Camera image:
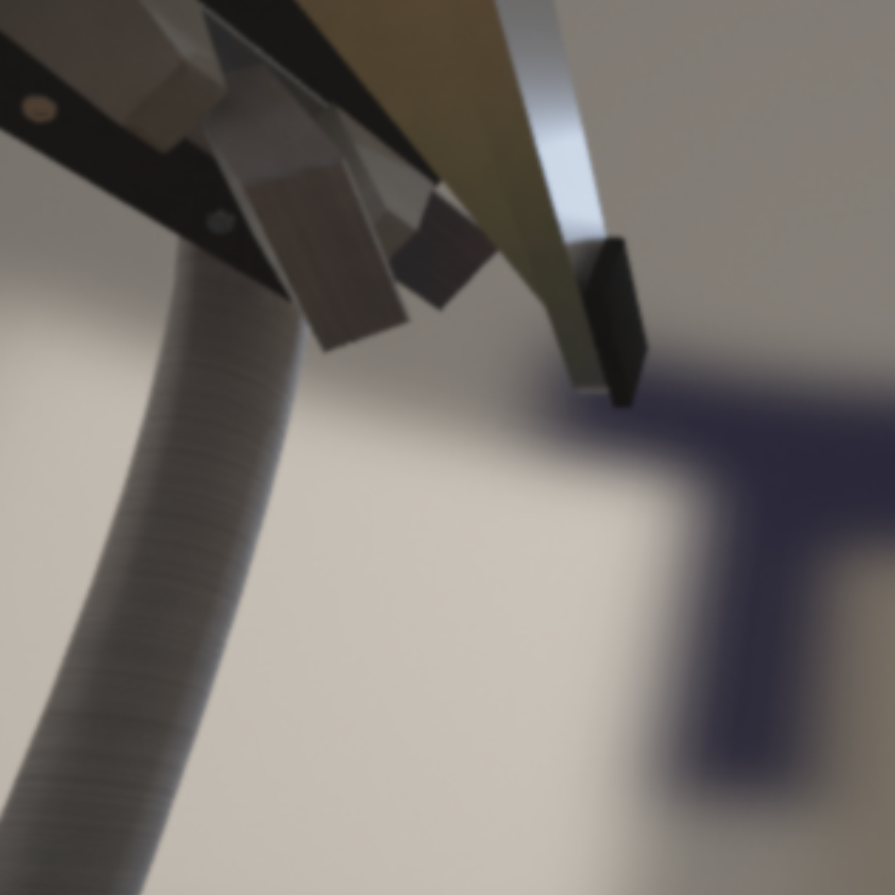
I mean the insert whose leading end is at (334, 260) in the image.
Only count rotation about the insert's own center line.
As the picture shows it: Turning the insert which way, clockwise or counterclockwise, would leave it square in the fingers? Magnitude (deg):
counterclockwise, 30.5°
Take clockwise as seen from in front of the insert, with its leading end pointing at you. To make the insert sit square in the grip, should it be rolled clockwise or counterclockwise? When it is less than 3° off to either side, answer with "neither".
counterclockwise
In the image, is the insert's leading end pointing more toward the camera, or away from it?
toward
